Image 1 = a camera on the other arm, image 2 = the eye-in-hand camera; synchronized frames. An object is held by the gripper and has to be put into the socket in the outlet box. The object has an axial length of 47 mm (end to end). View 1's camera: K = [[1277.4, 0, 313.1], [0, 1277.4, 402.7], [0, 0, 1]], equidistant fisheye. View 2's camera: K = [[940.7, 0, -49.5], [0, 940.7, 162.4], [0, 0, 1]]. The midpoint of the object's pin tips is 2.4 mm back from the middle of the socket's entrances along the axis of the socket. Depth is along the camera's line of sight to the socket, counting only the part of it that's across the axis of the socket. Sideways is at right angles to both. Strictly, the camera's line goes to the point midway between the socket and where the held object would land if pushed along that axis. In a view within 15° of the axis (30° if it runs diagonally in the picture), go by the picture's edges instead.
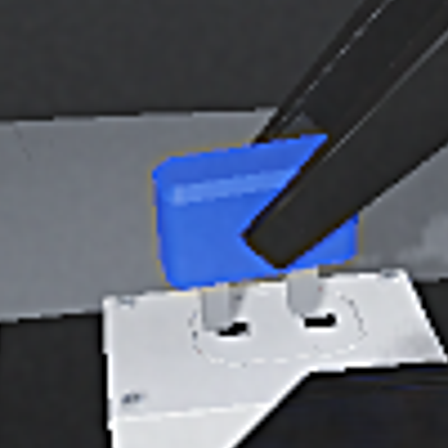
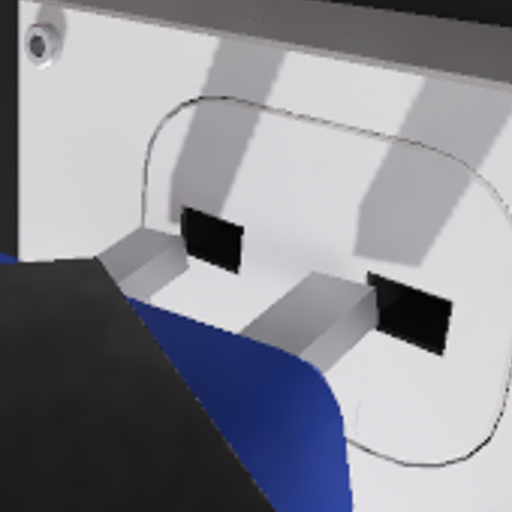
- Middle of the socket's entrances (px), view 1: x=276, y=325
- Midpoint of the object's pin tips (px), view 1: x=259, y=318
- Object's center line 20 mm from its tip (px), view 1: x=257, y=254
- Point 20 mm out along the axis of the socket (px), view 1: x=274, y=253
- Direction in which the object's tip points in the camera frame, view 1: [-0.01, 0.72, 0.69]
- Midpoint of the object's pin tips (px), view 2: x=249, y=267
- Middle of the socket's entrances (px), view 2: x=299, y=273
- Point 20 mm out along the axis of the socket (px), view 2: x=176, y=340
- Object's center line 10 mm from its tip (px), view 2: x=190, y=313
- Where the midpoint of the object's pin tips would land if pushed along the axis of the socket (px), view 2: x=263, y=260
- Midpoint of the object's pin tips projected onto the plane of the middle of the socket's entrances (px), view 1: x=259, y=327
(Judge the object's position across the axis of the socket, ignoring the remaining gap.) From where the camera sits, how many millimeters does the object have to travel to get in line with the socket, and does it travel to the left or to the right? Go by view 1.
4 mm, to the right
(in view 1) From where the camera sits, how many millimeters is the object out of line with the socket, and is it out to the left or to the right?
4 mm, to the left
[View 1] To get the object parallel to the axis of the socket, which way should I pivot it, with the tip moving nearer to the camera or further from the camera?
Nearer
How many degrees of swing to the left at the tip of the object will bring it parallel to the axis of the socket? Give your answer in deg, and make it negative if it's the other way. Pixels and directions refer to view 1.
-1
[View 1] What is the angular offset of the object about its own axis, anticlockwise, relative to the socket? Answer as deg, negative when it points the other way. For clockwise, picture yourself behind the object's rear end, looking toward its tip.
+7
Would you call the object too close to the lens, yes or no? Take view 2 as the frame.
No
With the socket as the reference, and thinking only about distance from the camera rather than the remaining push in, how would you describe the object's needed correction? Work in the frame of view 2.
Closer to the camera
